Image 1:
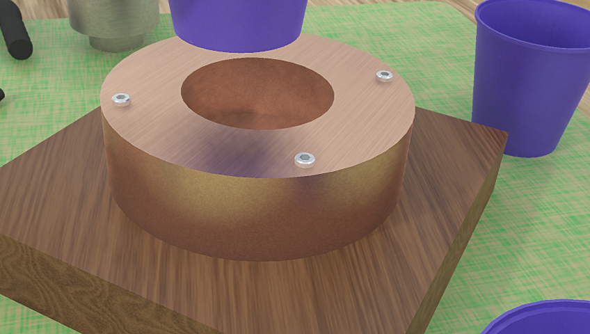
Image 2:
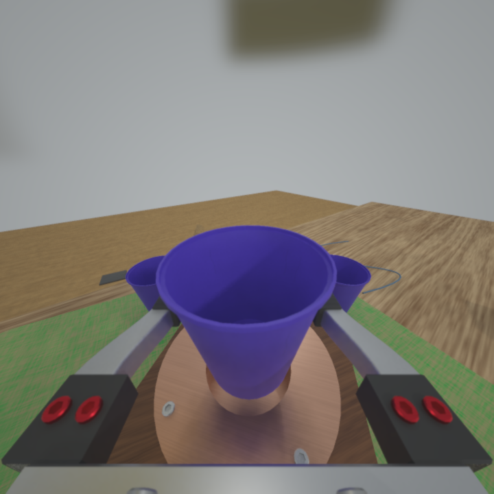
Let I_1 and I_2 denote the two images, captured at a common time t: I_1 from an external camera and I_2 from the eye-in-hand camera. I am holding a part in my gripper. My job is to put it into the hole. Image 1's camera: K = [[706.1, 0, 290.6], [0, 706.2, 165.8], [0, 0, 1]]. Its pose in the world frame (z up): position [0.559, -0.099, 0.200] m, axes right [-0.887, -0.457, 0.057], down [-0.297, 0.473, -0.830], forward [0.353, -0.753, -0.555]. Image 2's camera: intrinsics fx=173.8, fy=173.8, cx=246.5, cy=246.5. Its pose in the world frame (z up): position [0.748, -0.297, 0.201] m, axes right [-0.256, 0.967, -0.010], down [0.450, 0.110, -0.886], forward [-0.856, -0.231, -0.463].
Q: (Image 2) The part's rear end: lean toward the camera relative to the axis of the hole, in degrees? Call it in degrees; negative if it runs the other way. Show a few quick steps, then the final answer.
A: If it were straight, the part would be seen about 31° from end-on
It's seen about 31° from end-on
Its rear end leans 31 - 31 = 0°
Answer: 0
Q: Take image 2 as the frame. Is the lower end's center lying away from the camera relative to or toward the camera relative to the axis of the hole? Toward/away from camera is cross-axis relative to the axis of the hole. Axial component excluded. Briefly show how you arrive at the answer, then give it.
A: Image 2: lower end at (249, 351), hole at (248, 360)
Image 1: lower end at (237, 27), hole at (258, 90)
Let g be the gap along the axis, d the offset away from image 2's camera, and s the offset to the right in image 2
s ≈ 0.6 mm
In image 2 it looks 5.0 mm out along the axis: 0.49 g + 0.87 d = 5.0
In image 1 it looks 23.2 mm out along the axis: 0.88 g - 0.11 d - 0.45 s = 23.2
Solving: g = 25.6 mm, d = -8.7 mm
Answer: Toward
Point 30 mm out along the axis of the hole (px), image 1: (260, 18)
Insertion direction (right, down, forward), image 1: [-0.06, 0.83, 0.56]
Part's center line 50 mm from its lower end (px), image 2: (247, 288)
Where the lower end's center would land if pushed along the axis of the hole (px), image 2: (249, 374)
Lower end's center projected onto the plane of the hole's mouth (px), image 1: (236, 87)
